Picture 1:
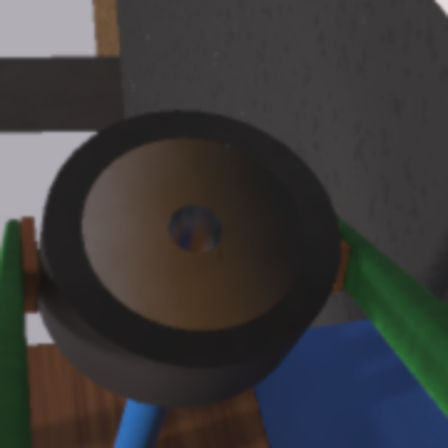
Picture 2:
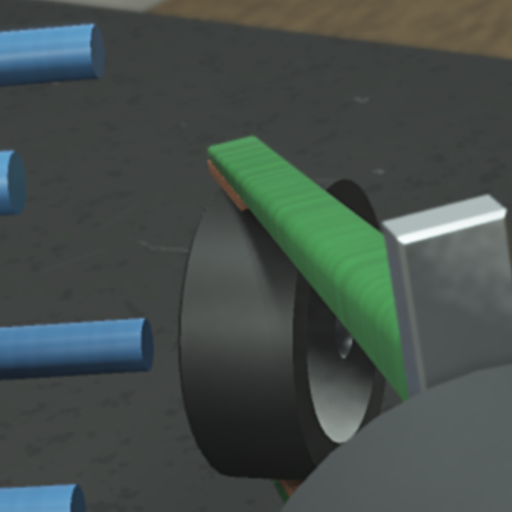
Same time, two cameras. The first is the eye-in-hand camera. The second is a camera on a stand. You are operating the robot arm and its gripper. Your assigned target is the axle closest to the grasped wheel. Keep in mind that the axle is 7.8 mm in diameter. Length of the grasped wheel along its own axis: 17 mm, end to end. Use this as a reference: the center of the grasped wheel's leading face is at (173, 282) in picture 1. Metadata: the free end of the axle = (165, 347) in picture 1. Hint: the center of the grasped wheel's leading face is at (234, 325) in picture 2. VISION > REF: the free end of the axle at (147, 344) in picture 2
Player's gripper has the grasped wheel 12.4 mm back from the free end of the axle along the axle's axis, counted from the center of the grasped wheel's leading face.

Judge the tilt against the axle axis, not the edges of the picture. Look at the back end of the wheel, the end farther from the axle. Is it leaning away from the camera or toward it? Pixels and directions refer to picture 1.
Toward it
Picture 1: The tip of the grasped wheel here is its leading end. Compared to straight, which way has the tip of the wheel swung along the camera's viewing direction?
Away from the camera
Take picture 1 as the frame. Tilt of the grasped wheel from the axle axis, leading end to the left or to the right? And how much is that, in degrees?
Left, 4.1 degrees
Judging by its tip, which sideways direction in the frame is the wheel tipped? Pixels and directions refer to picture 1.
Left
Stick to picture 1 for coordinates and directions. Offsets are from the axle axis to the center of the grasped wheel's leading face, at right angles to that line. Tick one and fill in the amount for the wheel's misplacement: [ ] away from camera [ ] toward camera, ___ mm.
Away from camera, 4.2 mm
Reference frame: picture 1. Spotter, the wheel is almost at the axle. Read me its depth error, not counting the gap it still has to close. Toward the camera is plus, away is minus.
-4.2 mm
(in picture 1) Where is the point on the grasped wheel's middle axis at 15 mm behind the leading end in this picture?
(192, 236)
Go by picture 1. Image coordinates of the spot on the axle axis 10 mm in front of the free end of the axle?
(175, 313)
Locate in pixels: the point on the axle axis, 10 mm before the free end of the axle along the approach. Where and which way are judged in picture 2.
(213, 340)
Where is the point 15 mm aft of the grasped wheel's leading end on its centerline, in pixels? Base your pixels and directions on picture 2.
(328, 328)
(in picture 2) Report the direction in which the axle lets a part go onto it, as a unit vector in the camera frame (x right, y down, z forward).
[-0.98, 0.09, 0.15]
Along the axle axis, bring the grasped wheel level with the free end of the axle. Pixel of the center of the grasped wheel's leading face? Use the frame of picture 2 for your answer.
(153, 331)
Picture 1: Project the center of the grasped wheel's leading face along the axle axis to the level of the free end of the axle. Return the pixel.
(161, 326)
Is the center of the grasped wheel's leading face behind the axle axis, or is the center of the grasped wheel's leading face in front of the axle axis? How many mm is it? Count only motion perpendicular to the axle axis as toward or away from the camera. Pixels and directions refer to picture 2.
Behind, 4.1 mm
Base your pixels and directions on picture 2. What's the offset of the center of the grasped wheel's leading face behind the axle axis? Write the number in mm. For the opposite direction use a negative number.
+4.1
